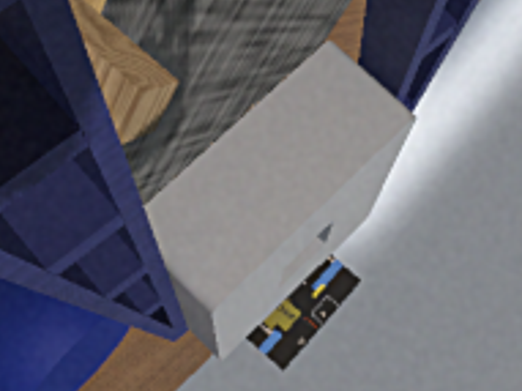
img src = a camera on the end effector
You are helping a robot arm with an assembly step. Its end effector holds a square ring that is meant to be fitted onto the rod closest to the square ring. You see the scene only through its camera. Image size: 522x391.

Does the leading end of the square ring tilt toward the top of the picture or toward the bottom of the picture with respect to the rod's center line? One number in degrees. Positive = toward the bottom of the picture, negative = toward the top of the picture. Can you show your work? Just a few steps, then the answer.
Leading end at (232, 185)
10 mm back along its center line: (274, 225)
If it were straight, that would be at (276, 223)
The difference has a component of 2.8 px toward the bottom of the picture
At about 5.95 px/mm, that's 2.8 / 5.95 = 0.5 mm
Its rear end leans asin(0.5 / 10) = 3° that way, so its leading end points toward the top of the picture
Final answer: -3
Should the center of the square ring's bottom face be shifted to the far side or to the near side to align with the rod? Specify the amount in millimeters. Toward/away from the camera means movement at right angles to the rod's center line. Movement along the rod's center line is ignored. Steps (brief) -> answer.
Leading end at (232, 185), rod at (149, 113)
Gap along the axis ≈ 19.2 mm
Pushed straight on, it lands at (148, 113)
Its miss has a component of 0.4 px to the near side
Scale that way ≈ 2.2 px/mm
Offset = 0.4 / 2.2 = 0.2 mm
Final answer: Far side, 0.2 mm
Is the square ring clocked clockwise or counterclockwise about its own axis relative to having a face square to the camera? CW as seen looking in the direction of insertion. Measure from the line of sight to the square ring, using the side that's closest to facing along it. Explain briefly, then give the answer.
Across its leading end, its midline runs from (142, 268) to (316, 107)
Square to the camera, that would run from (151, 275) to (317, 92)
So it's rolled about 17° clockwise
Final answer: Clockwise
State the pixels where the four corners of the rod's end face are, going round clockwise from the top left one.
(143, 92), (179, 81), (154, 131), (118, 145)
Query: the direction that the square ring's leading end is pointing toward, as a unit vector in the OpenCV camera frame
[-0.71, -0.69, 0.12]
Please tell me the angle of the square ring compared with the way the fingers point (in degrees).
93 deg
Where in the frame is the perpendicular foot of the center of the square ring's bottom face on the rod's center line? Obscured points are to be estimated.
(233, 185)
